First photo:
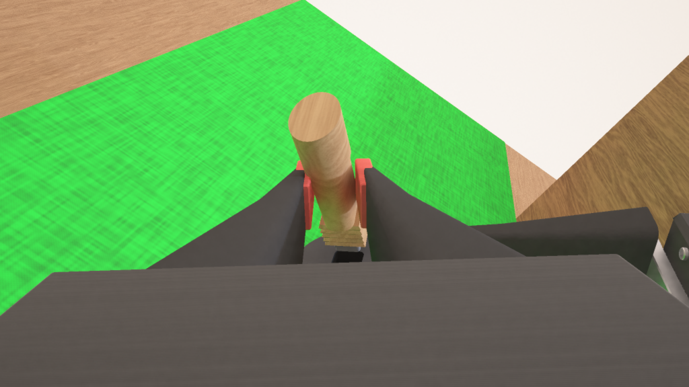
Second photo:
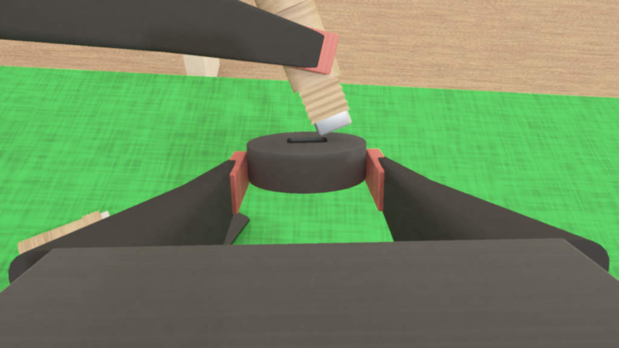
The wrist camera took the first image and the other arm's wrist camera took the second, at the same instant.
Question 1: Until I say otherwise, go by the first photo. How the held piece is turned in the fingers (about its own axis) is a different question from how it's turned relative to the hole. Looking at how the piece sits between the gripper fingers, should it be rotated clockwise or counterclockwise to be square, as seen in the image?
Counterclockwise
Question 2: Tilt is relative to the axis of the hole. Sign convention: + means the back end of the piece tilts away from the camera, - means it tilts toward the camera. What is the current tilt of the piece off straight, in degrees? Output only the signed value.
-20.0
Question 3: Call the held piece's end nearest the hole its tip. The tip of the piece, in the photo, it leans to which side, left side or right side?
right
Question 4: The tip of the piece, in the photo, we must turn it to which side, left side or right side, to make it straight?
left
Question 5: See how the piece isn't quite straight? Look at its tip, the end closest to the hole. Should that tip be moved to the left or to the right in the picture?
Left
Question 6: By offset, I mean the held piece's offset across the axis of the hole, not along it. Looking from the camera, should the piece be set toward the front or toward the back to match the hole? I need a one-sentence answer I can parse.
It should be set toward the front.
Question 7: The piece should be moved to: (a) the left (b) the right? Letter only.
a
